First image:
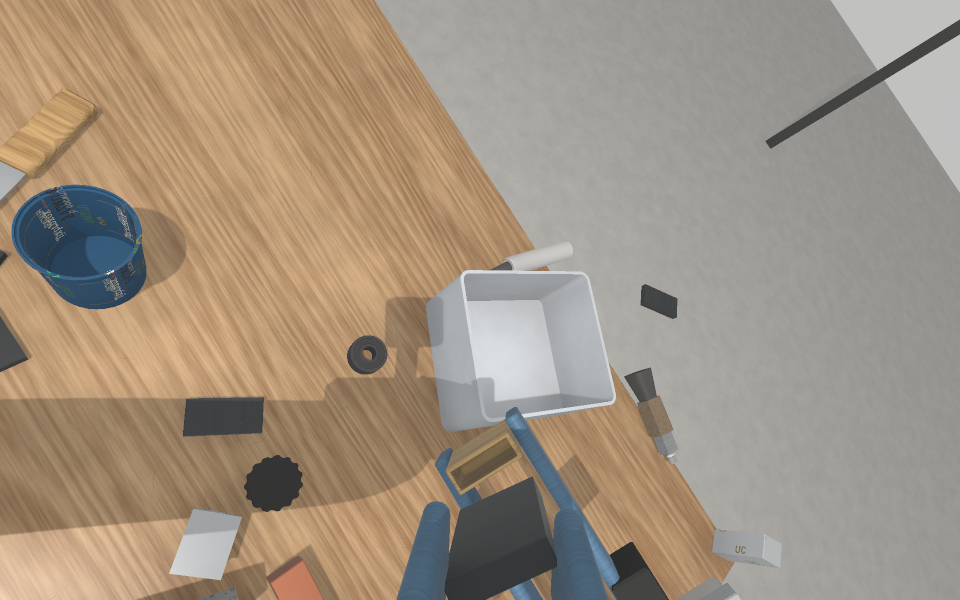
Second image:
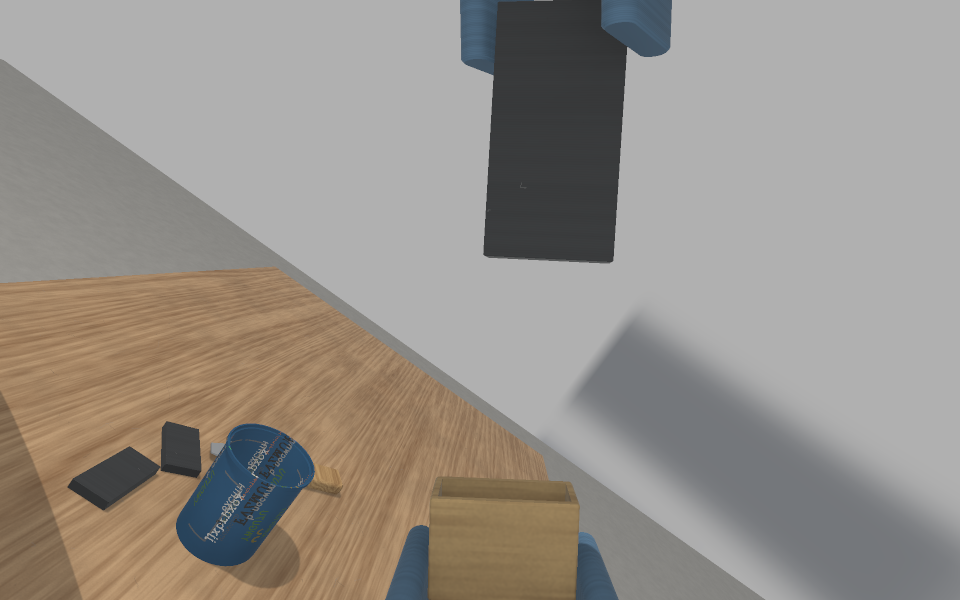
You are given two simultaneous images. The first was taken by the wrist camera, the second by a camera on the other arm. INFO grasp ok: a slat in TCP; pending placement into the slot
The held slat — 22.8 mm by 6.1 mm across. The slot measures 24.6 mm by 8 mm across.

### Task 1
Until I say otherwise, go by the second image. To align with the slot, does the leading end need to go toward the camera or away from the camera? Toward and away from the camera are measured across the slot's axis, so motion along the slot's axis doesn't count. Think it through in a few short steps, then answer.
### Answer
The second image: leading end at (547, 259), slot at (504, 489)
The first image: leading end at (500, 502), slot at (483, 464)
Let g be the gap along the axis, d the offset away from the second image's camera, and s the offset to the right in the second image
s ≈ 6.5 mm
In the second image it looks 39.6 mm out along the axis: 0.91 g + 0.41 d - 0.01 s = 39.6
In the first image it looks 9.8 mm out along the axis: 0.28 g - 0.78 d - 0.56 s = 9.8
Solving: g = 44.2 mm, d = -1.4 mm
=> away
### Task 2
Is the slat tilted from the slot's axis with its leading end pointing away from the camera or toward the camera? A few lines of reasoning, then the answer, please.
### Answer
Leading end at (547, 259)
30 mm back along its center line: (557, 93)
If it were straight, that would be at (553, 90)
The difference has a component of 2.4 px away from the camera
At about 1.9 px/mm, that's 2.4 / 1.9 = 1.3 mm
Its tail end leans asin(1.3 / 30) = 2° that way, so its leading end points toward the camera
=> toward
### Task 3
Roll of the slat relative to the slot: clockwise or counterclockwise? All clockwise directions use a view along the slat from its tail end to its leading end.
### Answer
clockwise
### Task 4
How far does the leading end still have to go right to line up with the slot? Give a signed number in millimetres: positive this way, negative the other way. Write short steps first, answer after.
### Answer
Leading end at (547, 259), slot at (504, 489)
Gap along the axis ≈ 44.1 mm
Pushed straight in, it lands at (538, 495)
Its miss has a component of 34.5 px right
Scale that way ≈ 5.3 px/mm
Offset = 34.5 / 5.3 = 6.5 mm
=> -6.5
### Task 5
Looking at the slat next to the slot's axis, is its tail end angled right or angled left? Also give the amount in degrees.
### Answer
1 degree right
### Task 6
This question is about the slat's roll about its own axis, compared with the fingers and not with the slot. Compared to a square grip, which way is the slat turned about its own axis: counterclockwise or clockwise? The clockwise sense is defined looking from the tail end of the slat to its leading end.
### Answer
counterclockwise
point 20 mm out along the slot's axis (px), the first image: (481, 481)
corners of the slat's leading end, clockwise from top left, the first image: (459, 509), (532, 475), (541, 496), (468, 530)
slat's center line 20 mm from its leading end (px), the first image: (500, 528)
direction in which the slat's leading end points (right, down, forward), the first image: [0.04, 0.08, 1.00]
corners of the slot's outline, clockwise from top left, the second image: (442, 478), (565, 483), (571, 501), (437, 496)
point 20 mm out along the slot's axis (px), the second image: (507, 386)
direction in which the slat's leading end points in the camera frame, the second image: [-0.06, 1.00, 0.03]
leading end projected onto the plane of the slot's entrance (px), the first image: (501, 459)
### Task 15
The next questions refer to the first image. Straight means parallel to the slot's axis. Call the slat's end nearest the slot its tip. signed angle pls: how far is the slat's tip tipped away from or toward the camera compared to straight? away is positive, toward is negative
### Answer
+3°
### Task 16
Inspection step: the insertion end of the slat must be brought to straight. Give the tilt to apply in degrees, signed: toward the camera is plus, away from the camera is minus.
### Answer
3°
